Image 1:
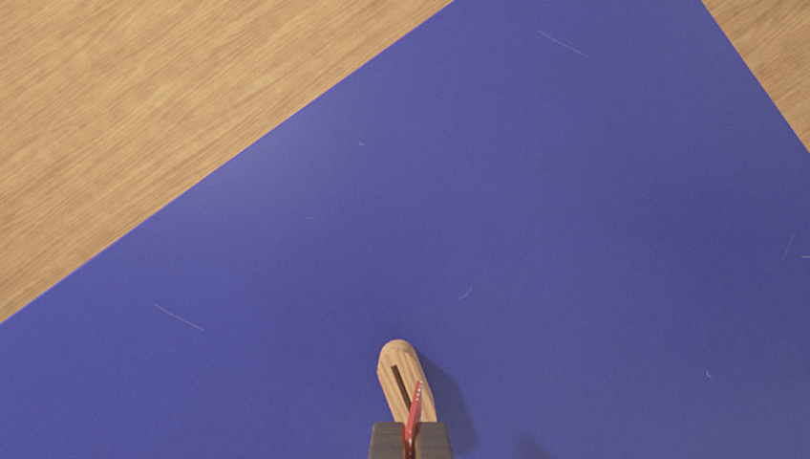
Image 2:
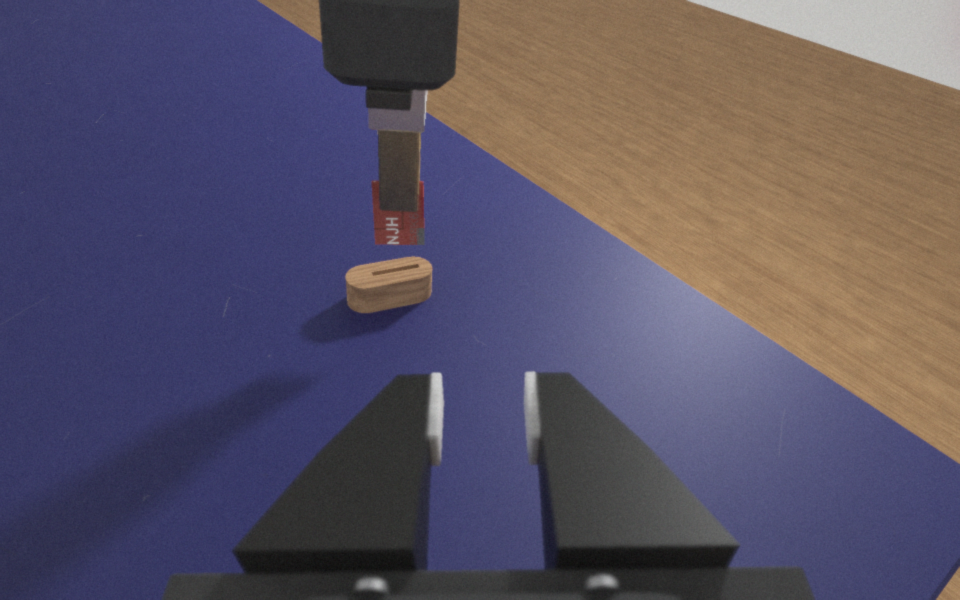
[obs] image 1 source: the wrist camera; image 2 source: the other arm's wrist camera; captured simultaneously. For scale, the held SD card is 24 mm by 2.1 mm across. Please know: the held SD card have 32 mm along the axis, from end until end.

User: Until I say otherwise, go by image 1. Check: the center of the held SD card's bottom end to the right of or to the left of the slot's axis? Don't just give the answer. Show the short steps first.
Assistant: Leading end at (419, 408), slot at (402, 389)
Gap along the axis ≈ 21.3 mm
Pushed straight in, it lands at (417, 384)
Its miss has a component of 14.8 px to the right
Scale that way ≈ 2.03 px/mm
Offset = 14.8 / 2.03 = 7.3 mm
So: Right
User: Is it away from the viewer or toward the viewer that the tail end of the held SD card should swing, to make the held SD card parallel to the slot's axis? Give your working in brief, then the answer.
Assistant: If it were straight, the held SD card would be seen about 29° from end-on
It's seen about 32° from end-on
Its tail end leans 32 - 29 = 3° away from the viewer, so its leading end points toward the viewer
So: Toward
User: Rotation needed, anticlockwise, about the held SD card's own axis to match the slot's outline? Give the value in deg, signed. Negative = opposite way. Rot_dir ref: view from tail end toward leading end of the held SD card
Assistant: +21
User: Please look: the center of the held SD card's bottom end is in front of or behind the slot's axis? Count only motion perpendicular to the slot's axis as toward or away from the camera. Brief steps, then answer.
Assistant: Image 1: leading end at (419, 408), slot at (402, 389)
Image 2: leading end at (400, 244), slot at (395, 269)
Let g be the gap along the axis, d the offset away from image 1's camera, and s the offset to the right in image 1
s ≈ 7.3 mm
In image 1 it looks 7.1 mm out along the axis: 0.44 g + 0.89 d - 0.04 s = 7.1
In image 2 it looks 12.6 mm out along the axis: 0.8 g + 0.02 d - 0.6 s = 12.6
Solving: g = 21.3 mm, d = -2.2 mm
So: In front
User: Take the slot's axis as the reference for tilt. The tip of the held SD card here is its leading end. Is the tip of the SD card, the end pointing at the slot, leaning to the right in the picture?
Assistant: Yes
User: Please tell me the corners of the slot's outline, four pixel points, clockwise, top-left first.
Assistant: (390, 366), (396, 364), (415, 411), (408, 414)
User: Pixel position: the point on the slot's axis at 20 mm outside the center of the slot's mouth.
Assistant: (402, 412)
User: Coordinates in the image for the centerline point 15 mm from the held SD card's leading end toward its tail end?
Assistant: (414, 431)
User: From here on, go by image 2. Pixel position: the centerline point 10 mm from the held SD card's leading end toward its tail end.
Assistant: (399, 225)
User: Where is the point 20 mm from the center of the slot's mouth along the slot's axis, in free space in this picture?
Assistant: (395, 237)
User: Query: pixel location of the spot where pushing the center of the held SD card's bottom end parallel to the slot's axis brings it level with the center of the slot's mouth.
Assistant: (399, 278)
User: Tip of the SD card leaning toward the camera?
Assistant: Yes
